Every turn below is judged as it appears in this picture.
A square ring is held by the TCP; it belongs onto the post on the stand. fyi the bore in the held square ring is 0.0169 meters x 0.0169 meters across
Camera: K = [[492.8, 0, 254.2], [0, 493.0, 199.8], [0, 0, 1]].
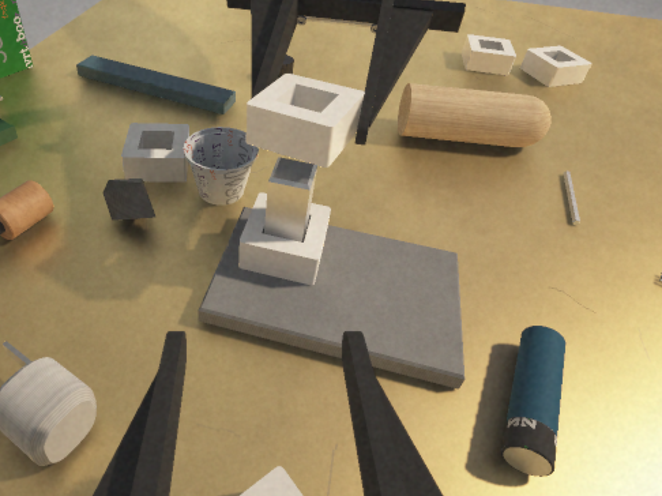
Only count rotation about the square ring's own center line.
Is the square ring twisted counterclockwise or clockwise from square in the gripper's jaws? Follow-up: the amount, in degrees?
Clockwise, 14°
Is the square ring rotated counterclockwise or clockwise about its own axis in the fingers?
Clockwise
